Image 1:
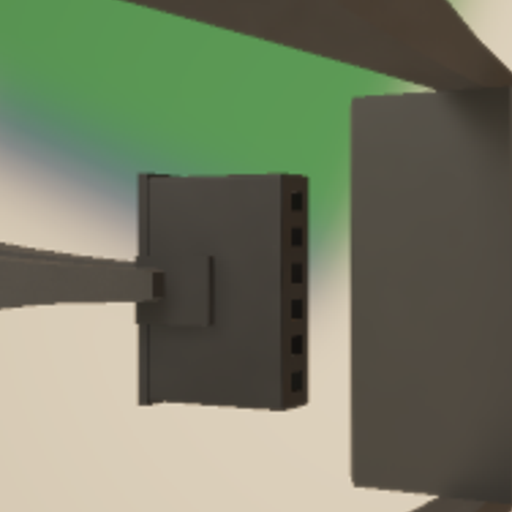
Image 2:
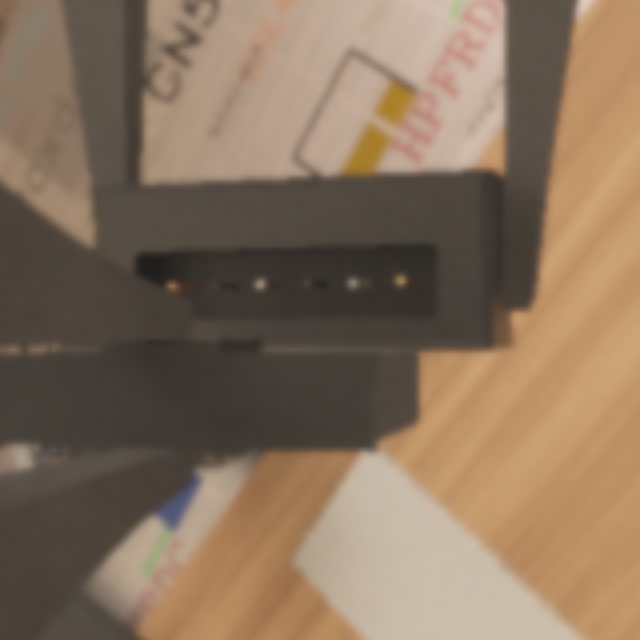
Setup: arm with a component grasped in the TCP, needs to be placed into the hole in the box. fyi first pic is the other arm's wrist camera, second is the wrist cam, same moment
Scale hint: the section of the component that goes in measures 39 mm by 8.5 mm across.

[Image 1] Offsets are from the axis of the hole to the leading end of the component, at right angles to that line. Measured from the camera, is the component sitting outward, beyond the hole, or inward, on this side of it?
Outward
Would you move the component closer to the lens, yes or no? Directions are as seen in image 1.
Yes
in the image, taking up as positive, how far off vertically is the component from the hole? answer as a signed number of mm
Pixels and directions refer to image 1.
-1 mm
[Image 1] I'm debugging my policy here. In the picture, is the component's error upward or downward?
Downward
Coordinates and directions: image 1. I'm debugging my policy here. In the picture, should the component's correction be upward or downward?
Upward
